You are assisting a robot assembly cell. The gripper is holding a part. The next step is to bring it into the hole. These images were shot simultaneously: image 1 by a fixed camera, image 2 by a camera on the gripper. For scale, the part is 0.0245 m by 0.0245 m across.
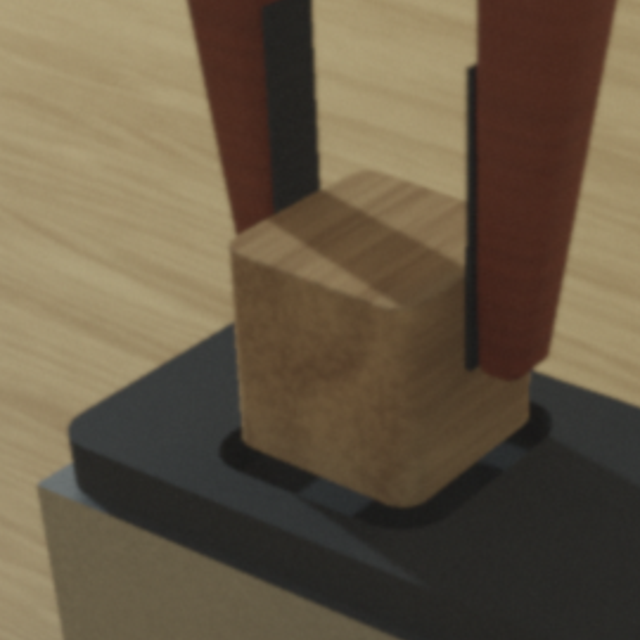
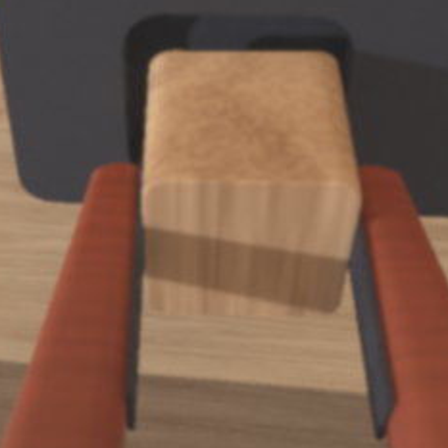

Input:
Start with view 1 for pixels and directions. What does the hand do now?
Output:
It's lined up and straight, so guide it straight in.
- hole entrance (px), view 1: (388, 435)
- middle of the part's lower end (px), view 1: (387, 427)
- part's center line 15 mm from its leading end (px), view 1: (384, 310)
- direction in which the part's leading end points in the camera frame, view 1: [-0.05, 0.83, 0.56]
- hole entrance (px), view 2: (233, 105)
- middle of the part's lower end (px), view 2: (239, 121)
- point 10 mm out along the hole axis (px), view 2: (233, 155)
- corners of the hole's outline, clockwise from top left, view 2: (120, 13), (360, 16), (331, 186), (128, 179)
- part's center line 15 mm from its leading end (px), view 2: (243, 199)
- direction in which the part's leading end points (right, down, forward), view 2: [0.07, -0.69, 0.72]
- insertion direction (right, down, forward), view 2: [0.10, -0.69, 0.72]
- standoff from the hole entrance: 2 mm
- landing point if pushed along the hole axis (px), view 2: (239, 112)
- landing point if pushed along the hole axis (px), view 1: (388, 441)
